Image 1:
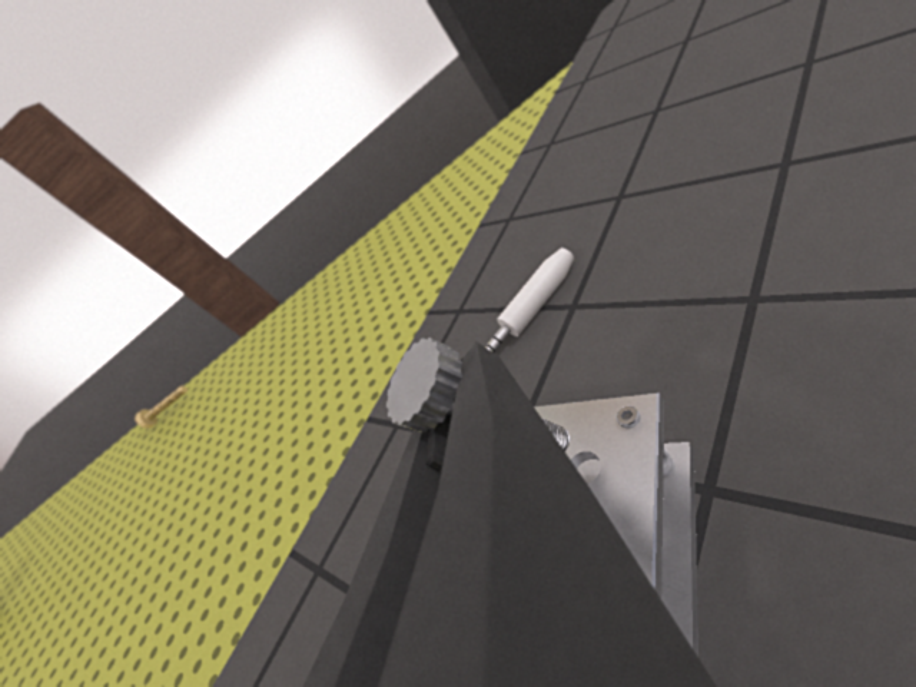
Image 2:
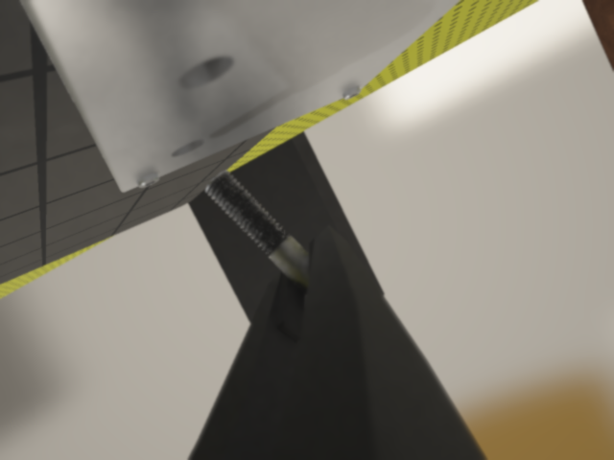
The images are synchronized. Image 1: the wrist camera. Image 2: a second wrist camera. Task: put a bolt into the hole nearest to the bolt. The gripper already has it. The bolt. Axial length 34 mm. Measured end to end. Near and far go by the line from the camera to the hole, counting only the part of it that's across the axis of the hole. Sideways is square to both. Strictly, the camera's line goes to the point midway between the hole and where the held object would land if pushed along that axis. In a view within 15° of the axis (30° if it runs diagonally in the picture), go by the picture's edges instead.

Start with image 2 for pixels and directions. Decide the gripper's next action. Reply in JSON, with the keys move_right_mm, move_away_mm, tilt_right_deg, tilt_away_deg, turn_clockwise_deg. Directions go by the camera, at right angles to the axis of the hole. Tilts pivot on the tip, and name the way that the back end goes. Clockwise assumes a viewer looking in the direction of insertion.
{"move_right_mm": -1.7, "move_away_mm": -2.1, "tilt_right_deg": -17, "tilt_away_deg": 7, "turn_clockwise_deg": 0}
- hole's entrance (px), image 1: [583, 467]
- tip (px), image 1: [558, 442]
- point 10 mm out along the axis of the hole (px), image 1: [560, 442]
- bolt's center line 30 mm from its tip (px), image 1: [431, 388]
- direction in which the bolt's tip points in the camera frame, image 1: [0.78, 0.38, 0.50]
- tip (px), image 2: [216, 180]
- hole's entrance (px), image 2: [189, 147]
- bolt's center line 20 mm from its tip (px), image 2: [289, 256]
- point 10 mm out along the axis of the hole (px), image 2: [214, 196]
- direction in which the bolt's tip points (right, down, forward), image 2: [-0.70, -0.72, 0.02]
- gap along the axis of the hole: 7 mm
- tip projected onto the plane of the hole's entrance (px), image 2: [198, 146]
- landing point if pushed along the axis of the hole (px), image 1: [574, 459]
